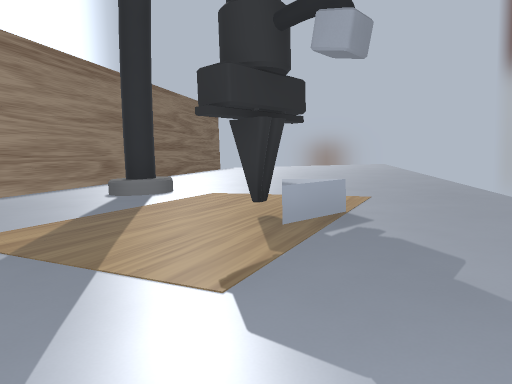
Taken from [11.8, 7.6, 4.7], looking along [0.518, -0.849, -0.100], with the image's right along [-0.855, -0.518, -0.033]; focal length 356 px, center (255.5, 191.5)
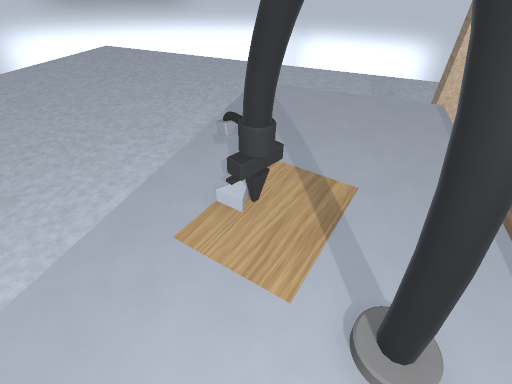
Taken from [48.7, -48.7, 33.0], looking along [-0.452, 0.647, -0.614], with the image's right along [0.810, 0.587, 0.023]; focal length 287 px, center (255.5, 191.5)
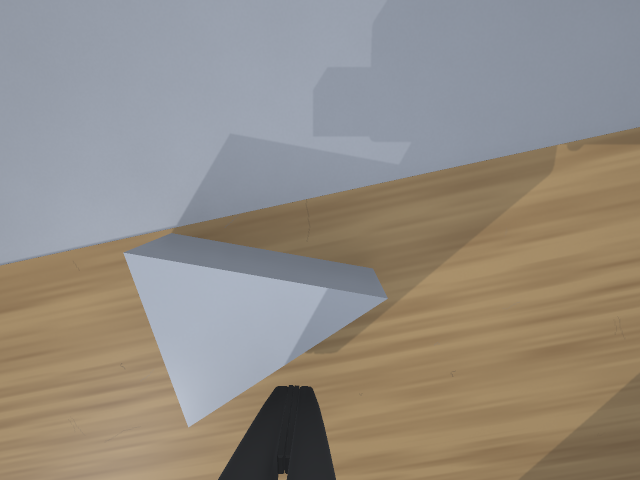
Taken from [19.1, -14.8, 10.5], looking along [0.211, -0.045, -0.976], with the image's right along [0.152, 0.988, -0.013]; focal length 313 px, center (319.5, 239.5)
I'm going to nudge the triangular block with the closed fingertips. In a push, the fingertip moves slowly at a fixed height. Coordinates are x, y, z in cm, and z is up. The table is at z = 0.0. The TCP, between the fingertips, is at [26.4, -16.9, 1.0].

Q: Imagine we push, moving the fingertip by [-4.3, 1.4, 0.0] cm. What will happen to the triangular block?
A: It slides, and turns counterclockwise by about 35° (seen from above).
